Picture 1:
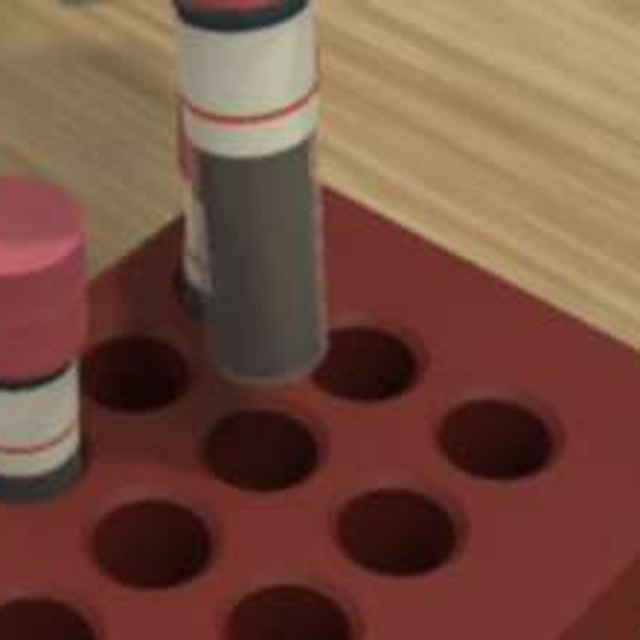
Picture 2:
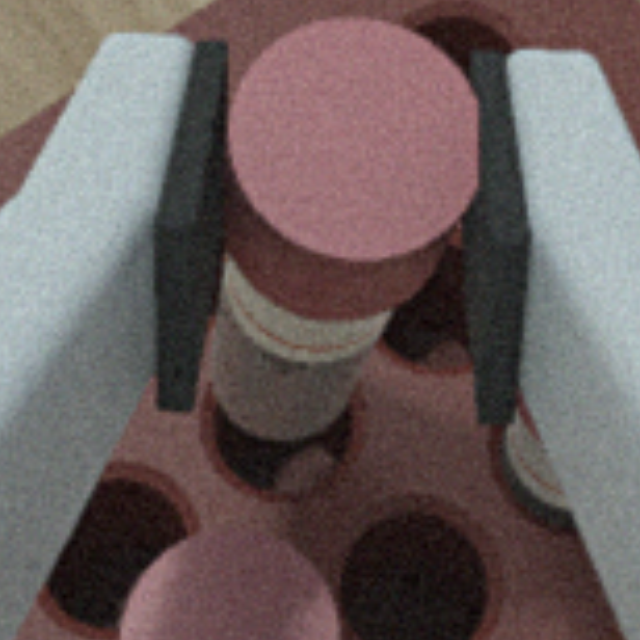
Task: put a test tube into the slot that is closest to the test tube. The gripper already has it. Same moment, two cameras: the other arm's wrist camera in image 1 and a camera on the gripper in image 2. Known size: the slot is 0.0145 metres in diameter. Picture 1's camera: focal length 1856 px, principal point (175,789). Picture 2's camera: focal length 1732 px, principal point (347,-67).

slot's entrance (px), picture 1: (261,441)
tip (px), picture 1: (267,356)
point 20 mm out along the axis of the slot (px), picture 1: (271,314)
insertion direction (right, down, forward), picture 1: [-0.02, 0.58, 0.82]
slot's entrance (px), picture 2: (283,418)
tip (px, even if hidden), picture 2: (281,368)
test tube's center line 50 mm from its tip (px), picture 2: (339,191)
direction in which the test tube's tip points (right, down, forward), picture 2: [-0.11, 0.47, 0.88]
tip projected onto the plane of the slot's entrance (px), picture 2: (283,418)
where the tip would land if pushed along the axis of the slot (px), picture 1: (261,441)
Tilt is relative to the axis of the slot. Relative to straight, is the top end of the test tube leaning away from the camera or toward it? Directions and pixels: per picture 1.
It leans 5 degrees away from the camera.
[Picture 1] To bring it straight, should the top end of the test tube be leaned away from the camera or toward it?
Lean it 5 degrees toward the camera.
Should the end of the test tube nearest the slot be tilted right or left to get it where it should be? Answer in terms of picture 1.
left
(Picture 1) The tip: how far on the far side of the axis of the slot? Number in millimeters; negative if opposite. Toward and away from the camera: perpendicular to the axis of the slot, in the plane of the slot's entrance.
0.0
